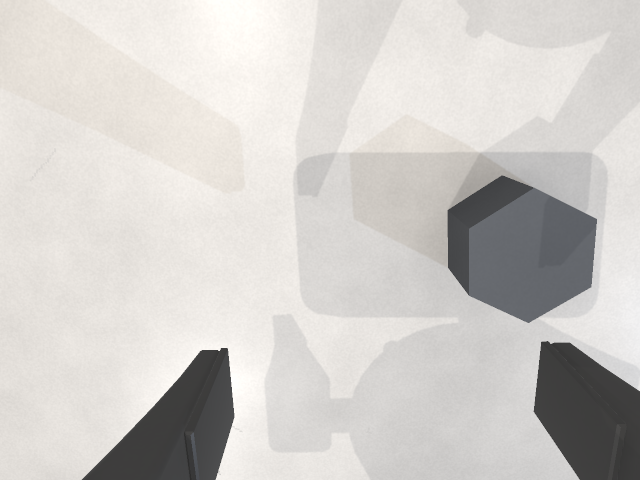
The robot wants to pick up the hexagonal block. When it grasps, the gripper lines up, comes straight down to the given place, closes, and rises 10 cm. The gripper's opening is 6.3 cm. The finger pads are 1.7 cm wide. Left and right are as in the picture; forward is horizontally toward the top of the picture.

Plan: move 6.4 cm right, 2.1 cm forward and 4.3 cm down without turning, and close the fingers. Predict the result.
A finger hits the hexagonal block on the way in.
